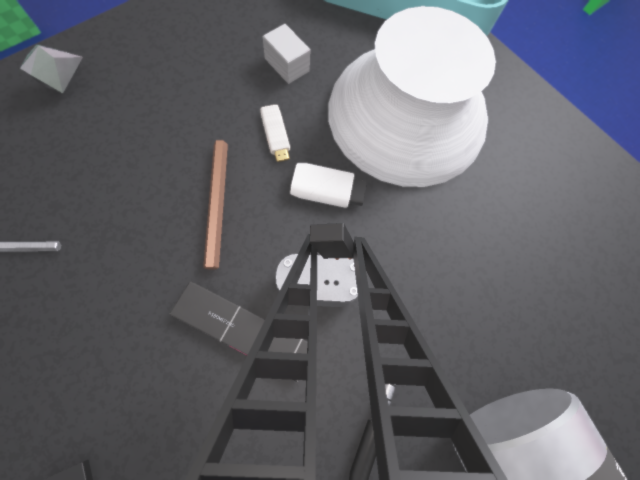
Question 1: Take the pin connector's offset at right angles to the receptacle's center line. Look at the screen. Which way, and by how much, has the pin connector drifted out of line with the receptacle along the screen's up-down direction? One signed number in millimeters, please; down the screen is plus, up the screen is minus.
+1.0 mm
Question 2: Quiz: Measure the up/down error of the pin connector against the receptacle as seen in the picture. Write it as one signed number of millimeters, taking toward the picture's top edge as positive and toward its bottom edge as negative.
-1.0 mm
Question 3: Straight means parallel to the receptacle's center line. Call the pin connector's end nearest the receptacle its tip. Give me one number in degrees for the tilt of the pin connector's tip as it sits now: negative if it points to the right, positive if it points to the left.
-18°
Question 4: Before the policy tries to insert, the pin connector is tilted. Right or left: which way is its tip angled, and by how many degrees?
Right, 18 degrees
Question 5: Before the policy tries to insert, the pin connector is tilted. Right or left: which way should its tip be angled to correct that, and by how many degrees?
Left, 18 degrees
